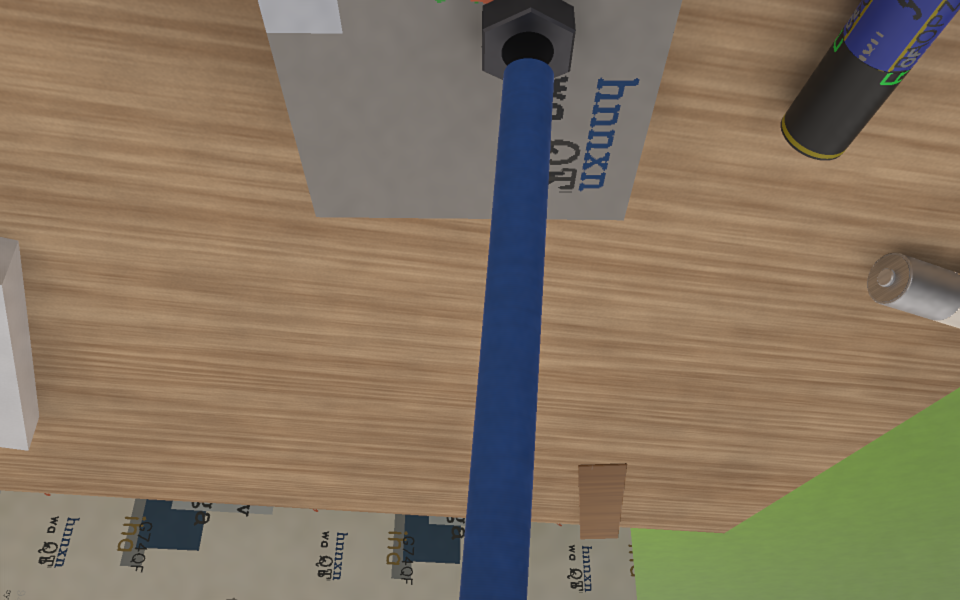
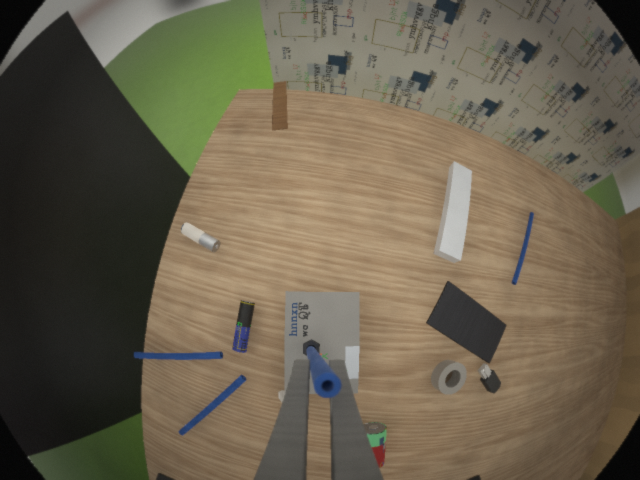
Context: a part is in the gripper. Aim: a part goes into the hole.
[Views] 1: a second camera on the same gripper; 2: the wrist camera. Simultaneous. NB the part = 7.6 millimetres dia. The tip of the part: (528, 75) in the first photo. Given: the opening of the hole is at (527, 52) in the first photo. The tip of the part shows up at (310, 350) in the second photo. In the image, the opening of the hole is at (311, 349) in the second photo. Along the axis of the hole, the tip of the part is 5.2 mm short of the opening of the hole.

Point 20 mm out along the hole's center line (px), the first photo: (531, 150)
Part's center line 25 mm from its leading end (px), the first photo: (519, 218)
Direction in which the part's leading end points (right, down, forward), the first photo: [0.08, -0.91, 0.42]
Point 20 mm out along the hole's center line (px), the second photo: (310, 354)
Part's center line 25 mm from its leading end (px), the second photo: (312, 353)
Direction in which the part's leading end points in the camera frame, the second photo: [-0.07, 0.40, 0.92]
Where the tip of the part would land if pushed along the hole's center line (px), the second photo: (311, 349)
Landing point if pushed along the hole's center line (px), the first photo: (527, 52)
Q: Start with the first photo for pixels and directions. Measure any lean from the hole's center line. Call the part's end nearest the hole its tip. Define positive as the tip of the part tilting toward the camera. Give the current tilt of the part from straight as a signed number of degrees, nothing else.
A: 6
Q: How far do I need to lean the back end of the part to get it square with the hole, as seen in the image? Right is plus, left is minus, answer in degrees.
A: 5°
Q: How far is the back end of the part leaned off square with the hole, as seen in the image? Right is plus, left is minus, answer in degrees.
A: -5°
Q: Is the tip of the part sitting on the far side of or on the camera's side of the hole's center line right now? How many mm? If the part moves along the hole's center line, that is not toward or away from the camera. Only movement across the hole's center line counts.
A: 0.1 mm to the camera's side
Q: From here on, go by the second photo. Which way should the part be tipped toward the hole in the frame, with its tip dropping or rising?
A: rising
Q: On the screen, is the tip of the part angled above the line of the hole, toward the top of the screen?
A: No
